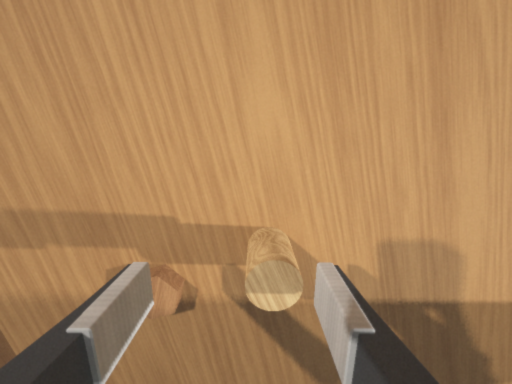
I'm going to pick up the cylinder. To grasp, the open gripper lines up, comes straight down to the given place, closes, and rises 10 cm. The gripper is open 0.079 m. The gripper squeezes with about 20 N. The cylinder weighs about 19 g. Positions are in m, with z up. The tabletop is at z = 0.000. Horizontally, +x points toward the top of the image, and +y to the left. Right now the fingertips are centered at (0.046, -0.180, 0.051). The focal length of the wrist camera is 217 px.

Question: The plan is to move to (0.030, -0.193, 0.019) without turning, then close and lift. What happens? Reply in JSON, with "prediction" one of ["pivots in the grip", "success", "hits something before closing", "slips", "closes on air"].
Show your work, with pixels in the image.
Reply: Open fingertips: (198, 273) and (320, 273)
Their height above the table: 0.019 m
Way in: clear.
The fingers overlap it by 0.024 m from their tips.
Width at the pads: 0.030 m
Once gripped, the pads press on it head-on.
Weight: about 19 g
Center of mass: (271, 263), 0.008 m horizontally from the middle of where it's gripped
The pads can hold that.
Answer: {"prediction": "success"}
